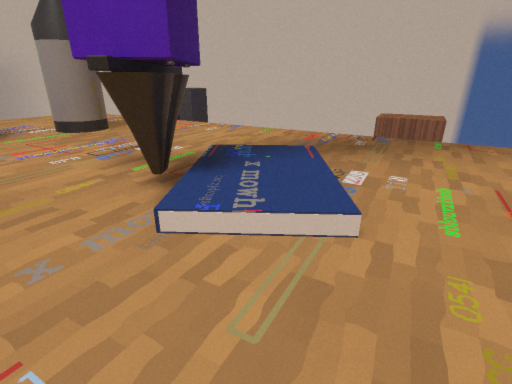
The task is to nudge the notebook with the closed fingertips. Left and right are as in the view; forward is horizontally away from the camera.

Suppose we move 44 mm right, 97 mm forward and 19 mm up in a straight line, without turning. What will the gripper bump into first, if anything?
Nothing
